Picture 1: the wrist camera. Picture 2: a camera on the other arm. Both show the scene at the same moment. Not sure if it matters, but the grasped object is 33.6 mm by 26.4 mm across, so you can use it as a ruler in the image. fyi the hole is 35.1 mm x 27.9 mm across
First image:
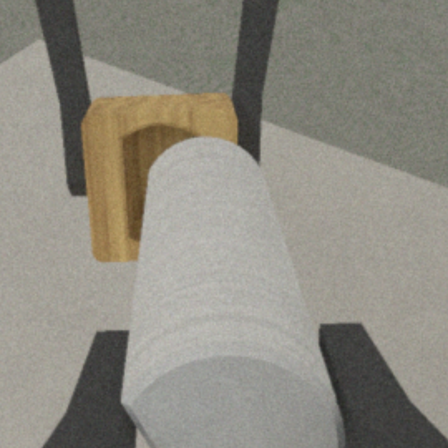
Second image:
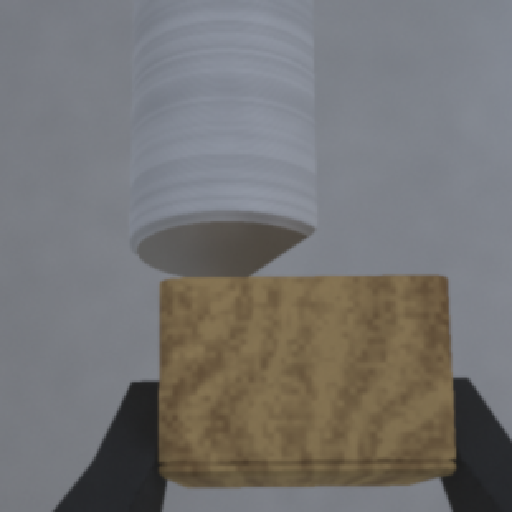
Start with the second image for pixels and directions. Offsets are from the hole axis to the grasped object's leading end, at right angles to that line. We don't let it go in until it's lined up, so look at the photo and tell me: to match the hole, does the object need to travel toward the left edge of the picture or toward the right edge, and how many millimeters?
Toward the right edge, 11.7 mm
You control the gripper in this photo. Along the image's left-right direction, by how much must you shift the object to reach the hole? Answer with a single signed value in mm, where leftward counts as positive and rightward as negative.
-11.7 mm
